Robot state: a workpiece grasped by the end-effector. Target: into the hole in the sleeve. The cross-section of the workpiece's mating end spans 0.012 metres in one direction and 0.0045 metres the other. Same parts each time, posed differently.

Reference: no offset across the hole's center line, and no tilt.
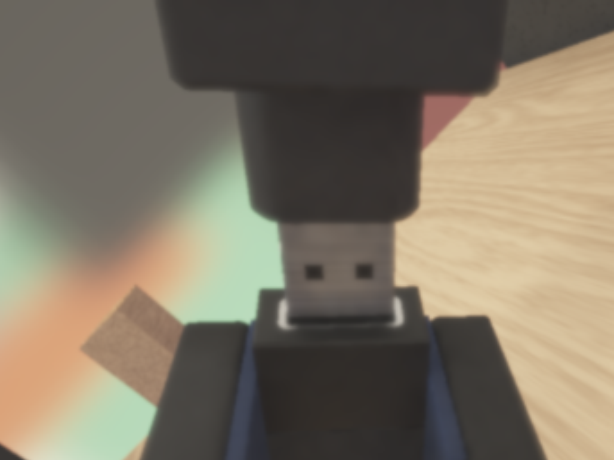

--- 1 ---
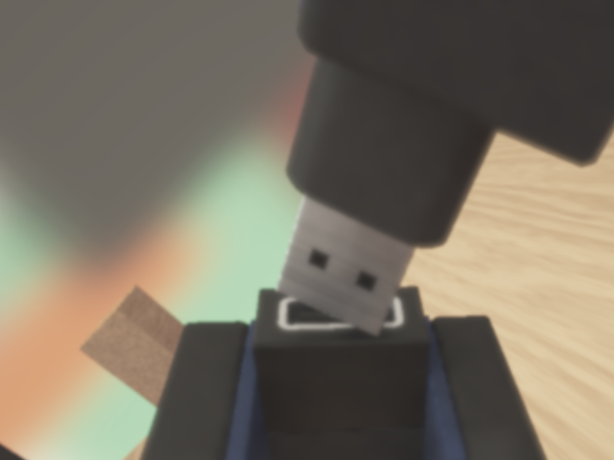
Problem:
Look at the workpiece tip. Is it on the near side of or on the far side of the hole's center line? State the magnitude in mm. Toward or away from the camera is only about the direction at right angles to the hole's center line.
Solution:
near side, 2.2 mm
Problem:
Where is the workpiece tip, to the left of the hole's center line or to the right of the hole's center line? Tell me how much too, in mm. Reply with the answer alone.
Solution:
left, 1.0 mm
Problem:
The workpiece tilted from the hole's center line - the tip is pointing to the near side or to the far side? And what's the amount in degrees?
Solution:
0°
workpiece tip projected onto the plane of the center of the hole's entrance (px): (332, 322)
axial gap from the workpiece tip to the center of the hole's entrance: 2.2 mm

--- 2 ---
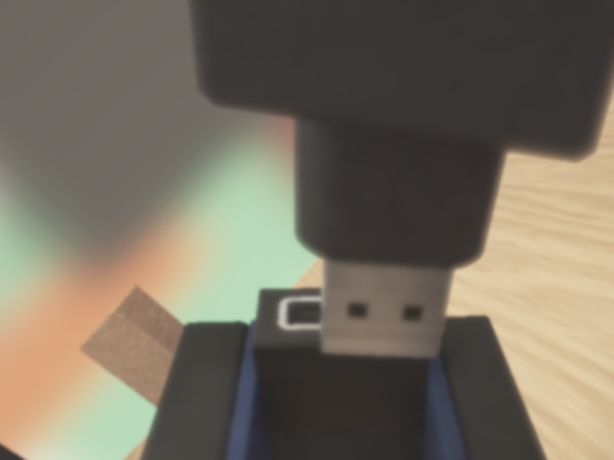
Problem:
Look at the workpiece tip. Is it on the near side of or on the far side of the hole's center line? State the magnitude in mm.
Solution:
near side, 9.0 mm
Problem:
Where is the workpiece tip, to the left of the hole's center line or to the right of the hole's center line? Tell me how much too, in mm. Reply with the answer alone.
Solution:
right, 4.0 mm
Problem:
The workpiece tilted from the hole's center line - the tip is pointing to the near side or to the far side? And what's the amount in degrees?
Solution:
far side, 5°
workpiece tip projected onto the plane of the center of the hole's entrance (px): (378, 358)
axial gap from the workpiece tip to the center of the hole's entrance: 2.1 mm

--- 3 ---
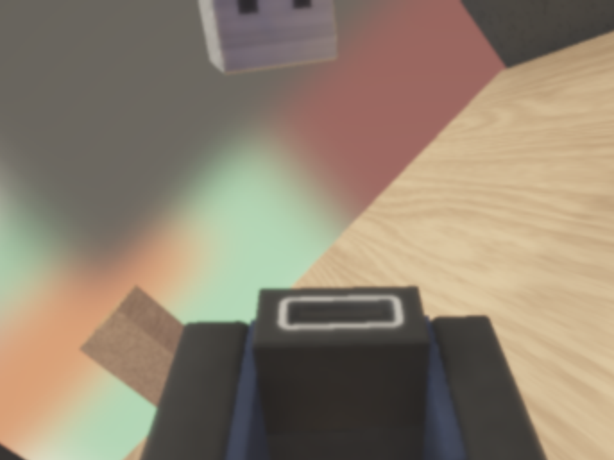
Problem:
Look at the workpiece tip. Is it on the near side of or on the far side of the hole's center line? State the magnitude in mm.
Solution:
far side, 10.2 mm
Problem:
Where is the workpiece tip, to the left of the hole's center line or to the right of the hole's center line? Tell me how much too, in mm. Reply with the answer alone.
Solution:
left, 5.0 mm
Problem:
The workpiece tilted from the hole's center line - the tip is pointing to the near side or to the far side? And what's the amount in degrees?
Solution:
far side, 1°
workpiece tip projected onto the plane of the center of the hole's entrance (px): (295, 269)
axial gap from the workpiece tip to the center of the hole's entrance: 23.5 mm

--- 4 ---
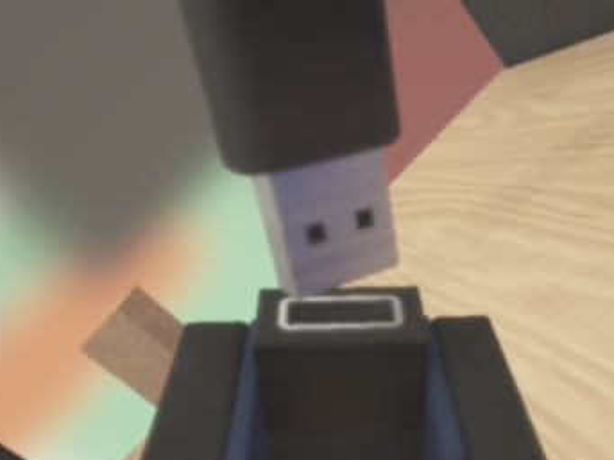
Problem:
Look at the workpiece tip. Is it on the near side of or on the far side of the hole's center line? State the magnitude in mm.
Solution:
near side, 4.8 mm
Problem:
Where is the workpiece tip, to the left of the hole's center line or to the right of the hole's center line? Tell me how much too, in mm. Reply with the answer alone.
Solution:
right, 0.2 mm
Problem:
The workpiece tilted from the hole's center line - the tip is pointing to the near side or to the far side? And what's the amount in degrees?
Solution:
near side, 10°
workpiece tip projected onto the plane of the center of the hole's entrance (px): (343, 336)
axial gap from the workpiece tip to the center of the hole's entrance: 7.3 mm

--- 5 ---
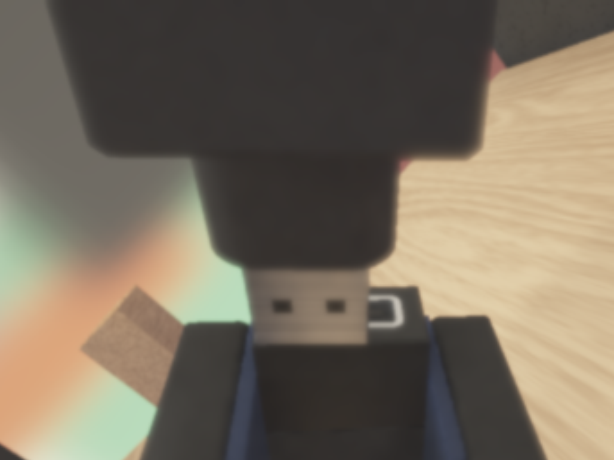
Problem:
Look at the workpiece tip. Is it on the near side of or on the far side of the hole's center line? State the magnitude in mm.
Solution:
near side, 4.4 mm
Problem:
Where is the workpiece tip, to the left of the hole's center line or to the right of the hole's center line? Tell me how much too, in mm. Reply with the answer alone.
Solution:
left, 3.3 mm
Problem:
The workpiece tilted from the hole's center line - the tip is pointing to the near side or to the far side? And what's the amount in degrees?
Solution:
far side, 12°
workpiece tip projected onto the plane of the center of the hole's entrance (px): (313, 334)
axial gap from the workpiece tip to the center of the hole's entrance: 0.6 mm
